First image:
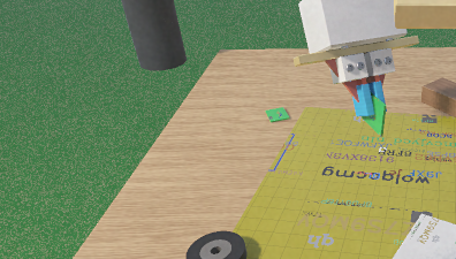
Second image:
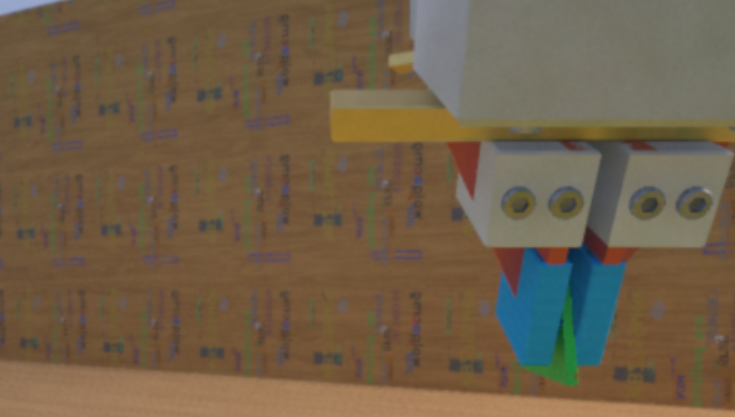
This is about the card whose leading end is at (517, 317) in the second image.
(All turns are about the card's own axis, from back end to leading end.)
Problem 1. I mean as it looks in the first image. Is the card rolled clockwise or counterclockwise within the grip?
Clockwise
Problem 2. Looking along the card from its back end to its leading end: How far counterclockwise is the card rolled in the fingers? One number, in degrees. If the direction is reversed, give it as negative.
+6
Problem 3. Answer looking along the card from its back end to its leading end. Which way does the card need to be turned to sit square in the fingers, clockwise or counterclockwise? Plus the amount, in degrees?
Clockwise, 6°
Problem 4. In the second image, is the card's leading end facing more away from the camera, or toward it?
Away
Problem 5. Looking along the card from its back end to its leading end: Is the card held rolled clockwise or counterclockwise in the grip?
Counterclockwise
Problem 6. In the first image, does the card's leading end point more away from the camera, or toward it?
Toward
